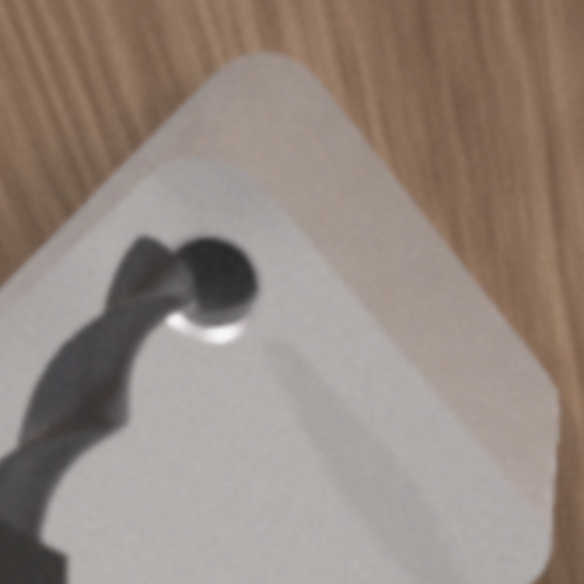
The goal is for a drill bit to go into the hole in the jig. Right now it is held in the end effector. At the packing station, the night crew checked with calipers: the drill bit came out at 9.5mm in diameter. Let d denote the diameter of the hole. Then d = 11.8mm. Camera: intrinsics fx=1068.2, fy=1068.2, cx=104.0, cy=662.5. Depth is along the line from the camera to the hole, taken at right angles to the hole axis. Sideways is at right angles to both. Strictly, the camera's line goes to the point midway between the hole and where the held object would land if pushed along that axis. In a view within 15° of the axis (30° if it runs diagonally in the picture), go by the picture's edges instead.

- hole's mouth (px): (208, 289)
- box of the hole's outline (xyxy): [161, 241, 256, 333]
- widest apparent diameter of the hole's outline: 97 px
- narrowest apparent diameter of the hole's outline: 88 px
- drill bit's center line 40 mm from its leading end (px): (31, 484)
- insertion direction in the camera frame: [0.30, -0.71, 0.64]
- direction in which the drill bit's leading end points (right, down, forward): [0.33, -0.70, 0.64]
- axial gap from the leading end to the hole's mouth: 11 mm
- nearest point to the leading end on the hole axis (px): (185, 335)
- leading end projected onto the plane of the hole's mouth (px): (191, 225)
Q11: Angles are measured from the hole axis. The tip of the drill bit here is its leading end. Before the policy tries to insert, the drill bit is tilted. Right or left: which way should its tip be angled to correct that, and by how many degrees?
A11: Left, 2 degrees
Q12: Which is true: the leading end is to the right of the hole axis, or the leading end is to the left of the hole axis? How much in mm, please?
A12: left, 5 mm
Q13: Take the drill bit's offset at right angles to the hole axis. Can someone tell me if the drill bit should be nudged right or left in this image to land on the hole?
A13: It should be nudged right.
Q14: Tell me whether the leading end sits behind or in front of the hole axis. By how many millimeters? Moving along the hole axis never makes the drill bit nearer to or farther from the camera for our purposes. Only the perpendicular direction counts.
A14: in front, 6 mm
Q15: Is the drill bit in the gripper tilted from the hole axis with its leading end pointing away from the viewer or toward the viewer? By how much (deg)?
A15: 0°
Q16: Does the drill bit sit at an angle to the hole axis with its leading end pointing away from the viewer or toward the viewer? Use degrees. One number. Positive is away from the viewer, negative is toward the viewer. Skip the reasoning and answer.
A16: 0
